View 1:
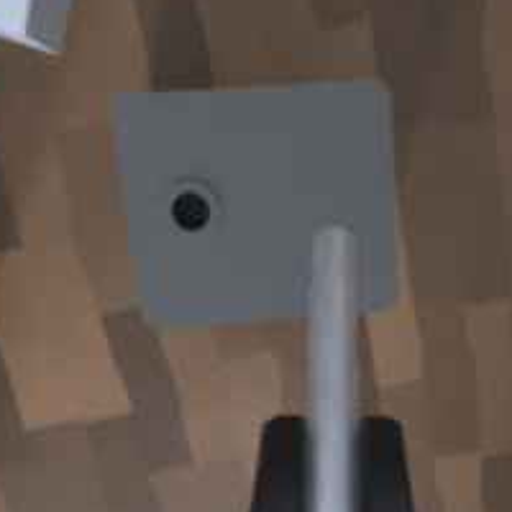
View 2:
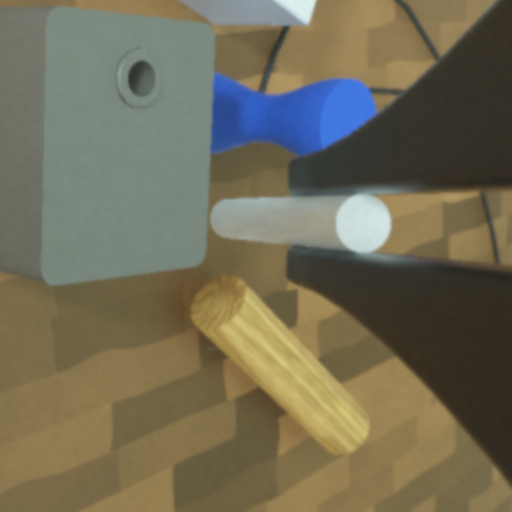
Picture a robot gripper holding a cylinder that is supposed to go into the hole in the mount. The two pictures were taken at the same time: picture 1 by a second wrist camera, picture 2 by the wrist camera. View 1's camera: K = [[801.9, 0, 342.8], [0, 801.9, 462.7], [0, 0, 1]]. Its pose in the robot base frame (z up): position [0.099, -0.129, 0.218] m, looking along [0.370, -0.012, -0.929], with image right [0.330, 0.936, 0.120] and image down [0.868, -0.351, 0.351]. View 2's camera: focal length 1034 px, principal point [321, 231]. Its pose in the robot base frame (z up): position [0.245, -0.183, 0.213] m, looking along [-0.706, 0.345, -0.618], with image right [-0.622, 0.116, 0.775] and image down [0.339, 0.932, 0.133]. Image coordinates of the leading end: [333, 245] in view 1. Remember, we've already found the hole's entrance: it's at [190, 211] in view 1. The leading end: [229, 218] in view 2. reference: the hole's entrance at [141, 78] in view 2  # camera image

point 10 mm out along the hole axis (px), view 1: [187, 214]
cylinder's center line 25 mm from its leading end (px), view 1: [332, 350]
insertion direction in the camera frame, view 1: [-0.12, -0.35, 0.93]
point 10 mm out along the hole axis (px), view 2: [174, 80]
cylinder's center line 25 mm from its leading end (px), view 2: [265, 219]
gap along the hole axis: 32.1 mm
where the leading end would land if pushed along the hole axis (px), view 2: [118, 199]
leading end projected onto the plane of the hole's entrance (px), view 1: [316, 229]
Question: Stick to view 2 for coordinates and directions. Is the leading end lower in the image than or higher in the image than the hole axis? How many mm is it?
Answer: 25.5 mm lower
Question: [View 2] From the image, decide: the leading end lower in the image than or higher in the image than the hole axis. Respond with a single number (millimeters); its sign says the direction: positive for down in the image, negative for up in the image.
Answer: +25.5
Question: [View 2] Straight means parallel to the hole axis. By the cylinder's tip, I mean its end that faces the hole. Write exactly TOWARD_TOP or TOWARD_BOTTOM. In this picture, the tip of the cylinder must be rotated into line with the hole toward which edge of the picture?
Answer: TOWARD_TOP
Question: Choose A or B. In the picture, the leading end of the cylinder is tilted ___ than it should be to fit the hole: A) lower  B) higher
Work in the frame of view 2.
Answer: A
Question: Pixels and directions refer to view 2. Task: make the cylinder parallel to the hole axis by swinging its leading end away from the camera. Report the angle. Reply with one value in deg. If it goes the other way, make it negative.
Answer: -32.5
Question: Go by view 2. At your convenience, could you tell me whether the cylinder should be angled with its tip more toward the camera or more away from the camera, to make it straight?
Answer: Toward
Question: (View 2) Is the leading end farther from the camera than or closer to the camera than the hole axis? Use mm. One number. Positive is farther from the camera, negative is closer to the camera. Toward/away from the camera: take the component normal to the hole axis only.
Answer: -3.0
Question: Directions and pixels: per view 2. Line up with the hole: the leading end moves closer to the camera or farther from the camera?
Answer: farther
